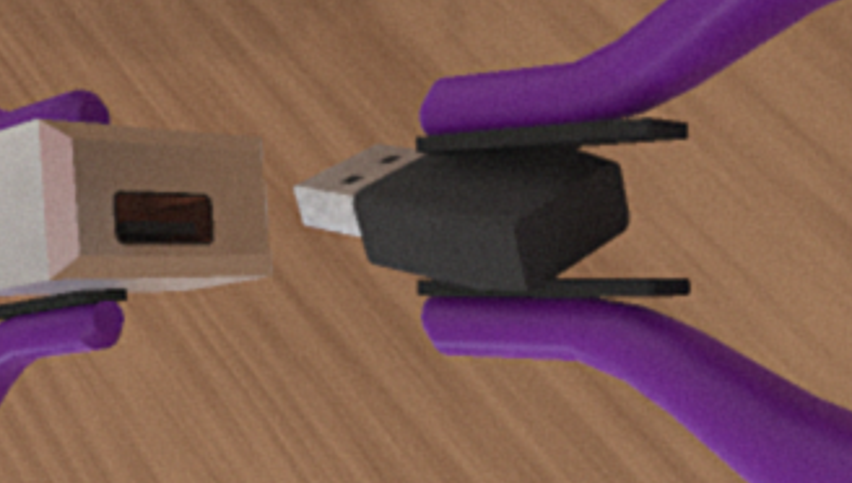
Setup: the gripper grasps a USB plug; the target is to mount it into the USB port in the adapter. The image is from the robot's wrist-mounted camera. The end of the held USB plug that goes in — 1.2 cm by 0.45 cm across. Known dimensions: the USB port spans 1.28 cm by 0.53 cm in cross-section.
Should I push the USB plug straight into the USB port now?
No. Swing the USB plug's tail end 14.2° toward the top of the picture and 6.3° further from the camera, pivoting on its tip. Roll it 25.3° clockwise, as seen from its tail end. Move the USB plug 2.1 mm nearer to the camera. Then guide it straight in.
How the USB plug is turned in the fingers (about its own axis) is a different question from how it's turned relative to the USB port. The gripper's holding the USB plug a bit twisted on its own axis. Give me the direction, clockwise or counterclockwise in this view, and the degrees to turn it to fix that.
Clockwise, 25.2°
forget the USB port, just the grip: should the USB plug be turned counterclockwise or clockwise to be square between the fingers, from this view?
clockwise
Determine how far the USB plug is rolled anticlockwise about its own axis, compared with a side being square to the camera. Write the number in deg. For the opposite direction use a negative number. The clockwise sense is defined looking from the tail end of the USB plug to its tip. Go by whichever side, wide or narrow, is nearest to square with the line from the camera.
31.0
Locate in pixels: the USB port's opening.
[165, 218]
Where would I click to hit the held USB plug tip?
[341, 183]
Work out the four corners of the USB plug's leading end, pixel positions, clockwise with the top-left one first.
[291, 186], [377, 142], [387, 180], [303, 225]
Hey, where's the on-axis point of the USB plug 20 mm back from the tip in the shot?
[473, 207]
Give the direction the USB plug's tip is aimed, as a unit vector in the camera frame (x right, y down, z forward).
[-0.74, -0.14, 0.66]
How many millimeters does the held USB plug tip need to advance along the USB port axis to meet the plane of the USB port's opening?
27.6 mm
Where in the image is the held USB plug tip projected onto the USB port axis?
[325, 183]
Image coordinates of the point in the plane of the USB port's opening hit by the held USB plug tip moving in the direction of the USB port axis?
[180, 218]
